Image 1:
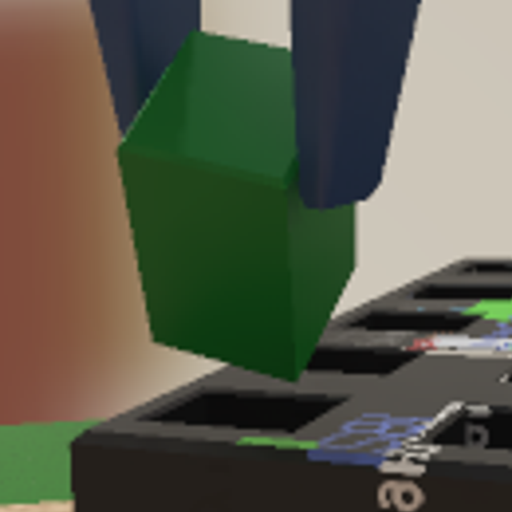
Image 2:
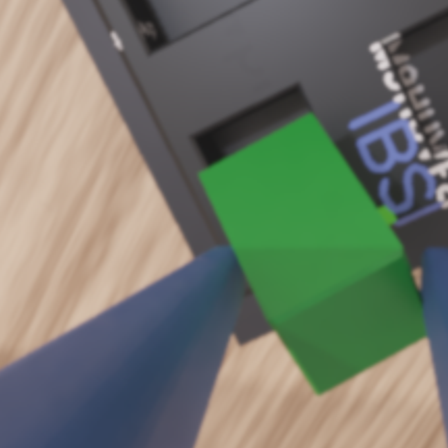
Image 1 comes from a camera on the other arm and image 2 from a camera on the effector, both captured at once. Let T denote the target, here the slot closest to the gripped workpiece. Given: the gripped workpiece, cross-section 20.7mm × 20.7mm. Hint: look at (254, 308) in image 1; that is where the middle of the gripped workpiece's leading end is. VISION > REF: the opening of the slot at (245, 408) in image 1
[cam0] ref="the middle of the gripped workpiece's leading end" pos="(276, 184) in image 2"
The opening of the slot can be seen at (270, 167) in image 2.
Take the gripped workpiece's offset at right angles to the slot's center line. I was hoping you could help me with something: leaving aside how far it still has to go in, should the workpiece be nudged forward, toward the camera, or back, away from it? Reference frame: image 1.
back
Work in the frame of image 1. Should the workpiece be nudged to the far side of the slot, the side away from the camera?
Yes
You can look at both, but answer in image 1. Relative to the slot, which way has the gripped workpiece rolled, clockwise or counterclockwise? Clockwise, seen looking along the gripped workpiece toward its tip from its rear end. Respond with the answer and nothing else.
Clockwise
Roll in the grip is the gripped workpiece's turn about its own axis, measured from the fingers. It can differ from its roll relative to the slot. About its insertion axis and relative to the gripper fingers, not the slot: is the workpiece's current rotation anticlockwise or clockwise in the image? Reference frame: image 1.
anticlockwise
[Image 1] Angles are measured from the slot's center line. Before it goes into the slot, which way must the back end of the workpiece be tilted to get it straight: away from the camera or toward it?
The back end must be tilted 41° away from the camera.
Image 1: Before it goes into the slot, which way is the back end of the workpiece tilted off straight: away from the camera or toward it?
The back end is tilted 41° toward the camera.
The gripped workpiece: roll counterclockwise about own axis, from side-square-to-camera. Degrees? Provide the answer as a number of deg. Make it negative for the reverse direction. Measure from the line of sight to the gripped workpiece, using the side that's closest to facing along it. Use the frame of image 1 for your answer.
-27
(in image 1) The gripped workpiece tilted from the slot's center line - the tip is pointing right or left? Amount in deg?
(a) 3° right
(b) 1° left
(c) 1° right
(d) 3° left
a
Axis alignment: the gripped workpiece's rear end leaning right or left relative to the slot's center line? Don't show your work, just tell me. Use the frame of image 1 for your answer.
Left
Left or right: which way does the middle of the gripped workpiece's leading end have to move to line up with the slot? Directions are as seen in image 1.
Left
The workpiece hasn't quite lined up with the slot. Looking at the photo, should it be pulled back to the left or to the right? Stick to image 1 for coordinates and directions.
It should be pulled back to the left.
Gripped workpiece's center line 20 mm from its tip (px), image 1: (245, 202)
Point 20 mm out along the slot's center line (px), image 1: (243, 264)
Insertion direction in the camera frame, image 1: [0.05, 0.95, 0.30]
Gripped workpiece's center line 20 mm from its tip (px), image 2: (318, 258)
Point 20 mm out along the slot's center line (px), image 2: (248, 179)
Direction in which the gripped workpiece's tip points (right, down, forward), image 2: [-0.38, -0.66, 0.65]
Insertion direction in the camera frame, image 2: [0.10, -0.25, 0.96]
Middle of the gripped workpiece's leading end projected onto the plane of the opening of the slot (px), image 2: (290, 174)
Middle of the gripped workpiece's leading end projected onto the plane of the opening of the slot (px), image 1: (255, 413)
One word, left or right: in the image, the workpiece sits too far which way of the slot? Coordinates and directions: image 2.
right
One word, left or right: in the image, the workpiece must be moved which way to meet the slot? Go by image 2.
left
